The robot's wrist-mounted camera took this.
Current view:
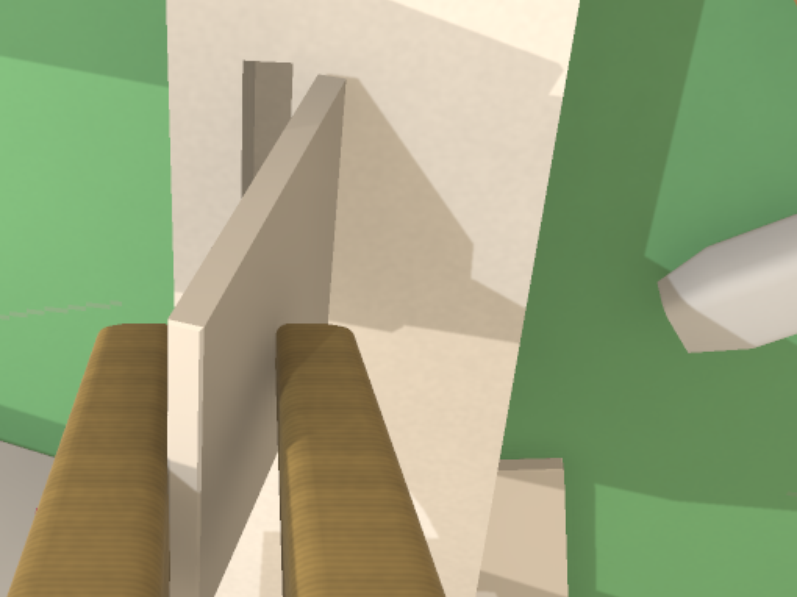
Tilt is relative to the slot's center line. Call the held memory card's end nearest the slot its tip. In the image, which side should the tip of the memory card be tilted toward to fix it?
Left
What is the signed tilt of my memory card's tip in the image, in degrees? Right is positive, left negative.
13°
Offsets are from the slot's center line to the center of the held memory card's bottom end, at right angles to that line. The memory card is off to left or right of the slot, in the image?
Right
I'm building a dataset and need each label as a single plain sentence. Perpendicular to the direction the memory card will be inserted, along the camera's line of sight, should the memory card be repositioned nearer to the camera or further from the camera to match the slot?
It should be repositioned further from the camera.
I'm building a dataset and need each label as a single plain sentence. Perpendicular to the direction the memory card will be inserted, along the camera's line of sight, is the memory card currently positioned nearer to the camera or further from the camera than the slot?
It is positioned nearer to the camera.
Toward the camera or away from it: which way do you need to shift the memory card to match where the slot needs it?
Away
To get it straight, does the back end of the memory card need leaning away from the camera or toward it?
Away from the camera
